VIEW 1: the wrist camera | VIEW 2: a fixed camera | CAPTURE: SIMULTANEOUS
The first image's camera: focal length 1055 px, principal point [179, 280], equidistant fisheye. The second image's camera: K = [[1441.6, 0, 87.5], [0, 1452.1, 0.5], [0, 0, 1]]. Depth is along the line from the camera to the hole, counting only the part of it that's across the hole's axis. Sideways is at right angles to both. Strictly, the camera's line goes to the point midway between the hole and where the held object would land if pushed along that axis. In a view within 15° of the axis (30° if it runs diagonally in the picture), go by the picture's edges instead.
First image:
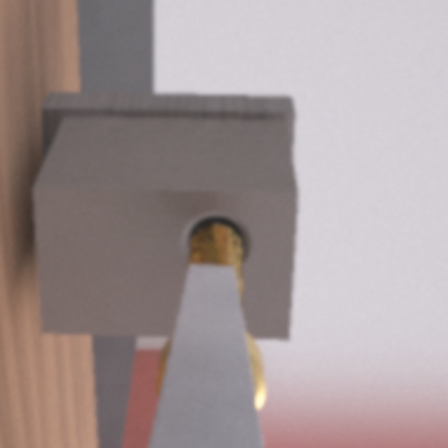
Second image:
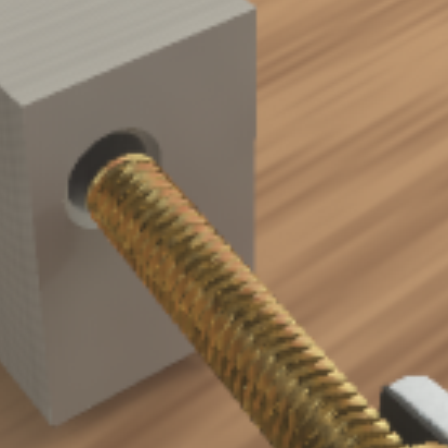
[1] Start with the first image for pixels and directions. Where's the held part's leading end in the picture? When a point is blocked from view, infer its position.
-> [215, 248]

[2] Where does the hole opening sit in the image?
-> [215, 244]

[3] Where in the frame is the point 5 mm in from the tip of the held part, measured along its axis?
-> [215, 255]

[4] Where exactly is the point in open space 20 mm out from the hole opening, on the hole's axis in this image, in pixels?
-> [214, 284]

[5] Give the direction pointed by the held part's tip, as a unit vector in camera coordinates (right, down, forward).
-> [0.04, -0.37, 0.93]

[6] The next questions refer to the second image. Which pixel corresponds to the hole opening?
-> [113, 179]

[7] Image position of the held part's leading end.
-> [121, 187]

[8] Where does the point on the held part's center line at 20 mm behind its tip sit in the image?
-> [194, 275]

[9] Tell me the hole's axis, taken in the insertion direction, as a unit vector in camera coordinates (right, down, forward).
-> [-0.54, -0.43, 0.72]

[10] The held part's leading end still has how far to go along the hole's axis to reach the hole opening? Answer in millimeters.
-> 2.1 mm

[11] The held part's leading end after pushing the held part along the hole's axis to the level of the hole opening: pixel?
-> [113, 179]

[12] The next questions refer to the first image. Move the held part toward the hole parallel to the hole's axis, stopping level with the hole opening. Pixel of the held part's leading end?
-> [215, 244]

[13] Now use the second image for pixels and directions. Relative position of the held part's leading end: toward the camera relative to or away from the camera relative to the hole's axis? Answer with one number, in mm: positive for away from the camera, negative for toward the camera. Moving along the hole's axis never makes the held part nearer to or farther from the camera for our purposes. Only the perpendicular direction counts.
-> 0.1

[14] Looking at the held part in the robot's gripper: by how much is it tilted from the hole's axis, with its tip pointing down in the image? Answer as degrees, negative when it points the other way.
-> -5

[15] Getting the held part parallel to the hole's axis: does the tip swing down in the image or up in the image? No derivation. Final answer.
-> down

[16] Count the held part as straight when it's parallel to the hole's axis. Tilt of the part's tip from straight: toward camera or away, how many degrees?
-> Away, 3°

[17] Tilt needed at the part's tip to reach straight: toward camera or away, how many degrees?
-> Toward, 3°
